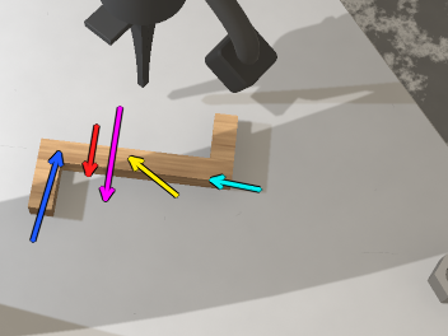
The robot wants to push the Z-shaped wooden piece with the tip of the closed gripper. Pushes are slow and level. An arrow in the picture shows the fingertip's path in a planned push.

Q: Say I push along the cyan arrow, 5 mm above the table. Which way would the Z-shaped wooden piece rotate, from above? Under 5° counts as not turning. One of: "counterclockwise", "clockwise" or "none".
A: none
